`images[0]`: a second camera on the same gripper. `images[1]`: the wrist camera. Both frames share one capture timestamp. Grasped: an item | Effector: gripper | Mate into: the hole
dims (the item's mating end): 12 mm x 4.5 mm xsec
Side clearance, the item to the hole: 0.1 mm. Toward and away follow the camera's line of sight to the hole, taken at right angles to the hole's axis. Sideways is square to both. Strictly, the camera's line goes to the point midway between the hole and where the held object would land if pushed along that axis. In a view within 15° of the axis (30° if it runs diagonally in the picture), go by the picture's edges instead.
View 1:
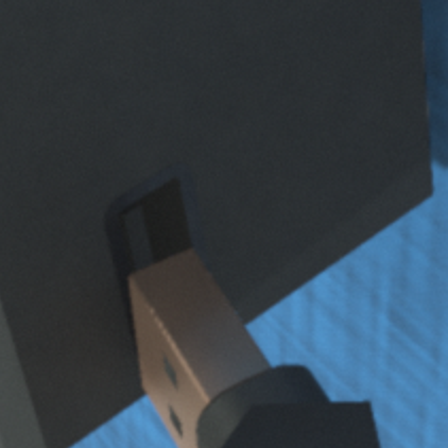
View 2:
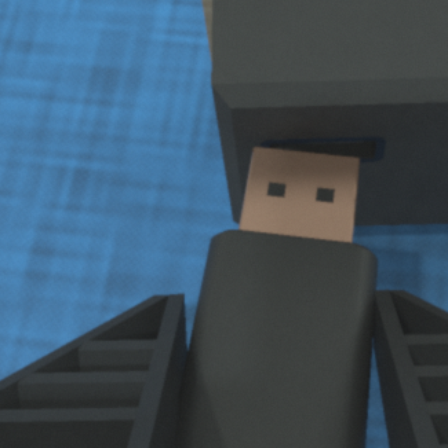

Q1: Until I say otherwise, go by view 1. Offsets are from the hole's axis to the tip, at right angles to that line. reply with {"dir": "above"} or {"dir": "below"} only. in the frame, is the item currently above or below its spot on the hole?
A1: {"dir": "below"}
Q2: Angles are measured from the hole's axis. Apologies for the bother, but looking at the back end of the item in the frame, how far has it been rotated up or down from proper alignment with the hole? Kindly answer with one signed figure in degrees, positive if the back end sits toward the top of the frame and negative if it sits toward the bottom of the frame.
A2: -14°
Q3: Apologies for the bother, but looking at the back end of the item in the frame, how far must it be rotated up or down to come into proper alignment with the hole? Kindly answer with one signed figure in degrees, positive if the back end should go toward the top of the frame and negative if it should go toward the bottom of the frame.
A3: +14°
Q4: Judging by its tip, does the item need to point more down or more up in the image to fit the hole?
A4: down
